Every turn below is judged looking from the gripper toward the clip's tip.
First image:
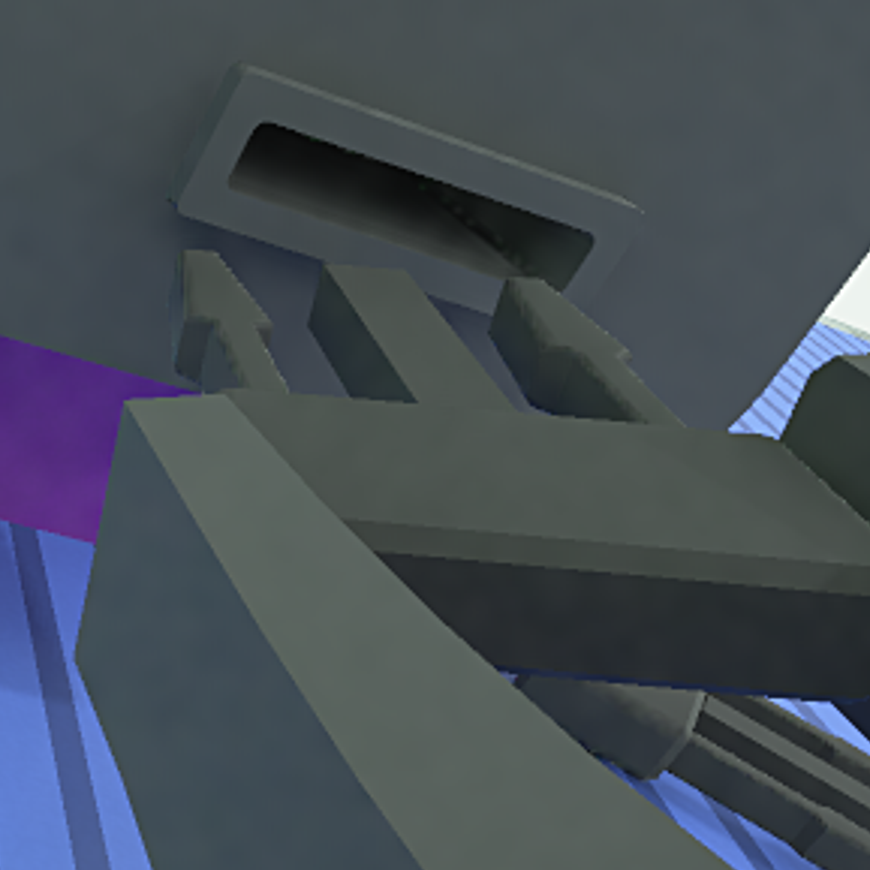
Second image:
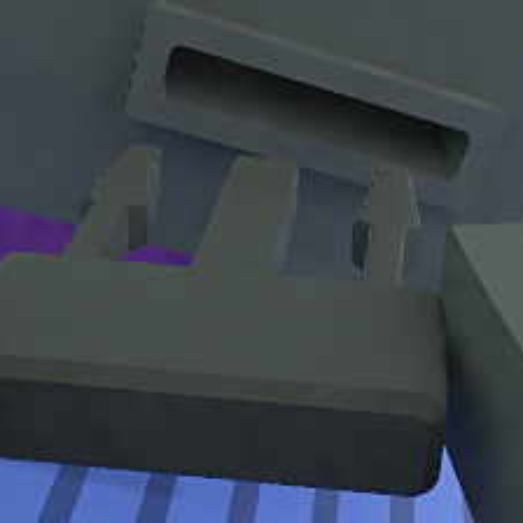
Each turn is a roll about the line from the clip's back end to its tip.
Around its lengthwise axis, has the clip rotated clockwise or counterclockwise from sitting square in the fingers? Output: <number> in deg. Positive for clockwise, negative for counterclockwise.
3
